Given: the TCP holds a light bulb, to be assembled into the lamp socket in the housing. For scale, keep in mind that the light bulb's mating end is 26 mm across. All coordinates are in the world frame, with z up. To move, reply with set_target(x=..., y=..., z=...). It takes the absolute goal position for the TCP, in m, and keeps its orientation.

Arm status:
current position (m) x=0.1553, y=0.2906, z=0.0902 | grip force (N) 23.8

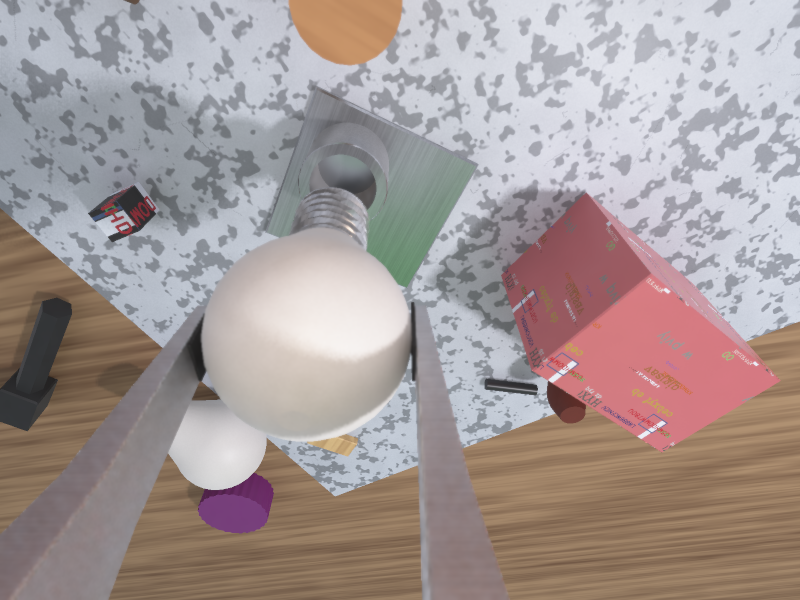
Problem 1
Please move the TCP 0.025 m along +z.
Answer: set_target(x=0.1553, y=0.2906, z=0.1152)
